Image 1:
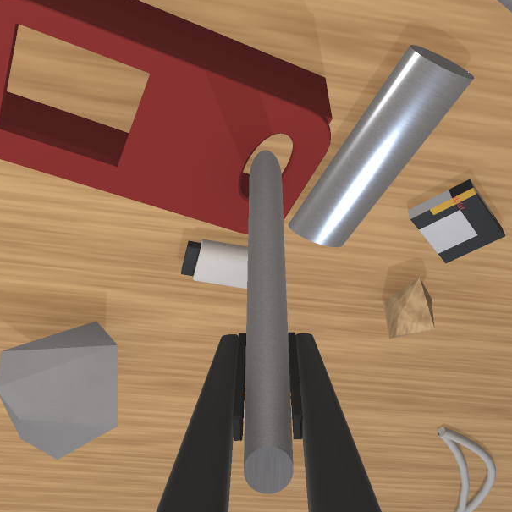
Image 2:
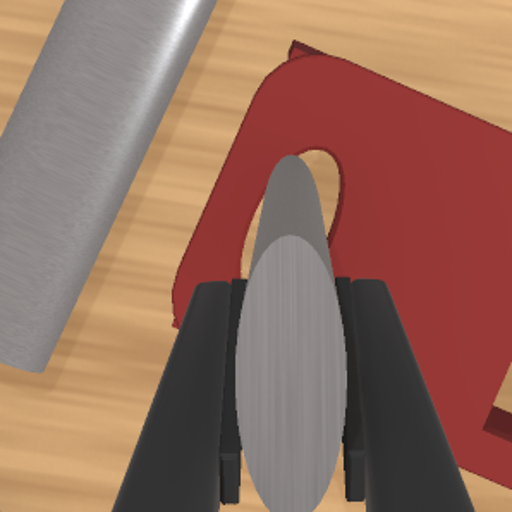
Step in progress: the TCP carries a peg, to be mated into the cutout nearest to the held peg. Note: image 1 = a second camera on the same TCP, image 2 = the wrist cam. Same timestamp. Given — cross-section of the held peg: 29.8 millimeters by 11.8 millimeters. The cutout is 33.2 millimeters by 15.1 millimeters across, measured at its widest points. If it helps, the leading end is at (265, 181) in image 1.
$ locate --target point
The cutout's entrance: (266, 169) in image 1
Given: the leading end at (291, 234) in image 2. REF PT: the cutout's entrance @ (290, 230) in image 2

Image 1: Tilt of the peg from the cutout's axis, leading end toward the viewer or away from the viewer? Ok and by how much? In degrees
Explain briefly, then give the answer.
If it were straight, the peg would be seen about 39° from end-on
It's seen about 43° from end-on
Its tail end leans 43 - 39 = 4° away from the viewer, so its leading end points toward the viewer
Answer: Toward, 4°

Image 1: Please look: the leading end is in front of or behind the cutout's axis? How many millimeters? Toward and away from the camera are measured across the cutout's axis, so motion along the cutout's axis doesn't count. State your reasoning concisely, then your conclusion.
Image 1: leading end at (265, 181), cutout at (266, 169)
Image 2: leading end at (291, 234), cutout at (290, 230)
Let g be the gap along the axis, d the offset away from image 1's camera, and s the offset to the right in image 1
s ≈ -0.3 mm
In image 1 it looks 4.4 mm out along the axis: 0.62 g + 0.79 d = 4.4
In image 2 it looks 0.7 mm out along the axis: 0.21 g - 0.98 d = 0.7
Solving: g = 6.3 mm, d = 0.6 mm
Answer: Behind, 0.6 mm

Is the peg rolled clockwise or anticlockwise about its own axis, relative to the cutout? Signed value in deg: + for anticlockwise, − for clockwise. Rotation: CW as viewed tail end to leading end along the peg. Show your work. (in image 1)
Across its leading end, its midline runs from (249, 181) to (281, 181)
Matched to the cutout, that would run from (250, 176) to (280, 186)
So it's rolled about 24° anticlockwise
Answer: 24
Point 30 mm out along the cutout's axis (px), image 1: (266, 225)
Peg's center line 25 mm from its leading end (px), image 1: (266, 233)
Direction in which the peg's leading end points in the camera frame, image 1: [-0.03, -0.70, 0.71]
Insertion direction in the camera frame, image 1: [-0.03, -0.65, 0.76]
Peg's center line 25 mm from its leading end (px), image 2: (291, 256)
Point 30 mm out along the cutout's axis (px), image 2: (290, 268)
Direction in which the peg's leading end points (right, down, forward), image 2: [-0.03, 0.06, 1.00]
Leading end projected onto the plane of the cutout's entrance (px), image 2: (291, 227)
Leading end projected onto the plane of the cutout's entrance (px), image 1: (265, 170)
